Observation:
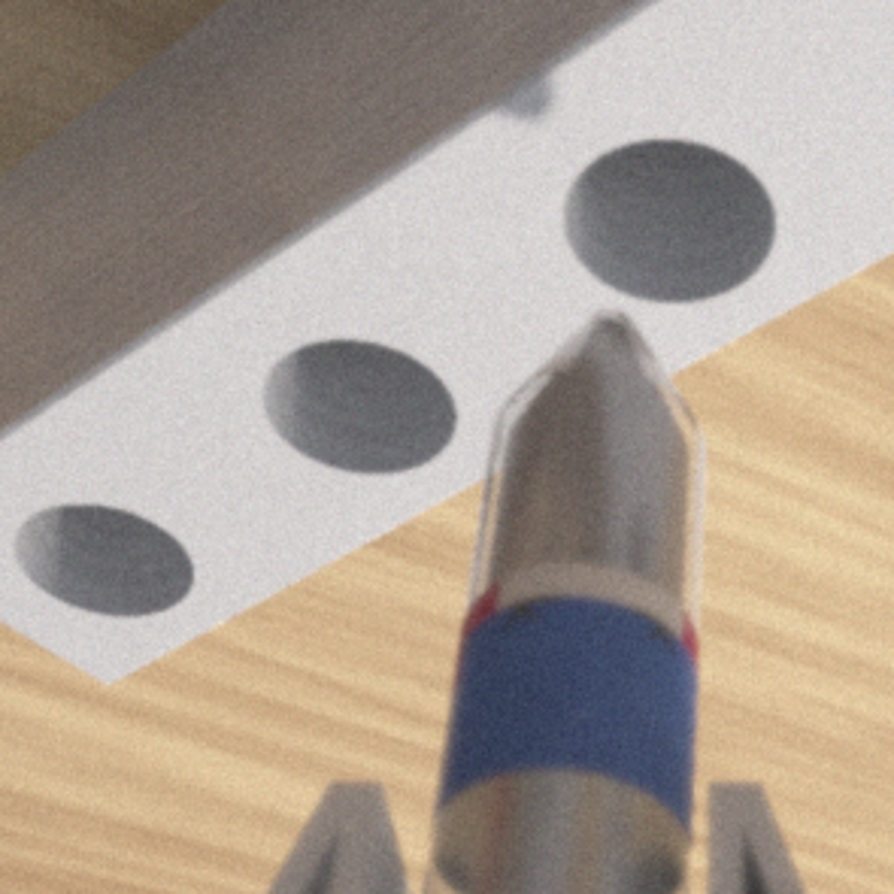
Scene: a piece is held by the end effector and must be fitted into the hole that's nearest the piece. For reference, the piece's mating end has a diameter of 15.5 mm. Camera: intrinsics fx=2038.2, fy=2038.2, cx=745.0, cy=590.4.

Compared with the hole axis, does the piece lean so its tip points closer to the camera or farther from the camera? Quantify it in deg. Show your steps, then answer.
If it were straight, the piece would be seen about 44° from end-on
It's seen about 39° from end-on
Its tail end leans 44 - 39 = 5° closer to the camera, so its tip points farther from the camera
Final answer: Farther, 5°
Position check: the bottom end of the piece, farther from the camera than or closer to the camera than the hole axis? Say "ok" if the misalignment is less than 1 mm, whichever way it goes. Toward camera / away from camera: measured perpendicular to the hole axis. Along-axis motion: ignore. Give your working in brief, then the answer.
Tip at (609, 328), hole at (669, 224)
Gap along the axis ≈ 16.4 mm
Pushed straight in, it lands at (622, 188)
Its miss has a component of 31.6 px closer to the camera
Scale that way ≈ 9.42 px/mm
Offset = 31.6 / 9.42 = 3.4 mm
Final answer: Closer
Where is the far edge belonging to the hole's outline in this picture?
(662, 302)
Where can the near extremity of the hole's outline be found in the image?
(677, 139)
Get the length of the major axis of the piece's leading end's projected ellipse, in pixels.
51 px
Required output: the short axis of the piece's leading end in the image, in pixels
40 px
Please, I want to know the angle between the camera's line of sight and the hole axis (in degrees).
41°
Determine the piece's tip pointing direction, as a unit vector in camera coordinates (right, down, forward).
[0.01, -0.72, 0.70]
